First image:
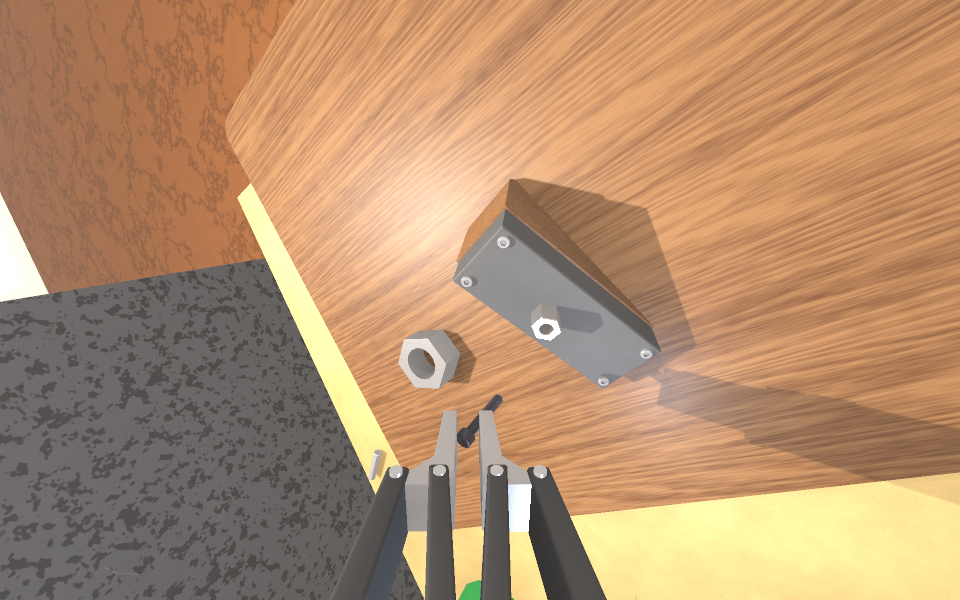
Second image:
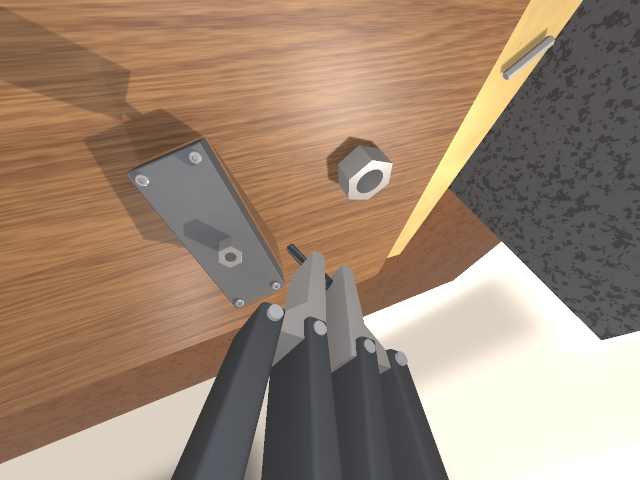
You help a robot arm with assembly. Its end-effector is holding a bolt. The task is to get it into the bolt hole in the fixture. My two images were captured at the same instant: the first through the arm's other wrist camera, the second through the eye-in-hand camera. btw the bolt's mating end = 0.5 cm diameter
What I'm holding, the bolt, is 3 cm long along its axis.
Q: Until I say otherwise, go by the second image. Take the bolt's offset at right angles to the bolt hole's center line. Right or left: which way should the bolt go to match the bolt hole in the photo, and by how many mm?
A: Left, 32.3 mm

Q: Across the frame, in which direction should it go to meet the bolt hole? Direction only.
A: left

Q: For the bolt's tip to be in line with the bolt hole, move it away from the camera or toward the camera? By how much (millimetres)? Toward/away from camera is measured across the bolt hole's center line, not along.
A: away, 14.5 mm

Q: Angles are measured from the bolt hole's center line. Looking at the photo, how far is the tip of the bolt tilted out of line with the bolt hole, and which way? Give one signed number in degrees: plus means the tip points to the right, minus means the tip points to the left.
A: -24°

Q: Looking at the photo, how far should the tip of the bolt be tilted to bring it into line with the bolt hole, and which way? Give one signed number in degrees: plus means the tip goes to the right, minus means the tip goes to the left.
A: 24°

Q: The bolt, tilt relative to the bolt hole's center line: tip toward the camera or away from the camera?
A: toward

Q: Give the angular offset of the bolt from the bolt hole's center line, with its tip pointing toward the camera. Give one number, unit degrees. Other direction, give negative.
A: 15
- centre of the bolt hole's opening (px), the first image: (546,329)
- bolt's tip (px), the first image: (499,397)
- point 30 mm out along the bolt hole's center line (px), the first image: (548,374)
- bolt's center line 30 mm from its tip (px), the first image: (462,441)
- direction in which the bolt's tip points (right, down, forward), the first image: [0.59, -0.46, 0.66]
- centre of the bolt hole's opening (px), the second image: (230,257)
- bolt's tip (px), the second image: (289,247)
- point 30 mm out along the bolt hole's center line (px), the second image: (227,290)
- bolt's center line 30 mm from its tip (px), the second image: (326,286)
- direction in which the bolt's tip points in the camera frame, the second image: [-0.63, -0.58, 0.52]
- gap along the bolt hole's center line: 20.0 mm
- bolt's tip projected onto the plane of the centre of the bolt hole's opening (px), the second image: (284,230)
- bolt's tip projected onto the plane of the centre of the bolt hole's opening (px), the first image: (501,369)

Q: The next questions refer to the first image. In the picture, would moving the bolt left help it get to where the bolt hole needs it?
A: No

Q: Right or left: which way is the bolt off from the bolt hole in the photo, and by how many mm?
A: Left, 21.6 mm

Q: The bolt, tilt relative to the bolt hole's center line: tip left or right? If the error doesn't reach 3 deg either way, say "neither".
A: right
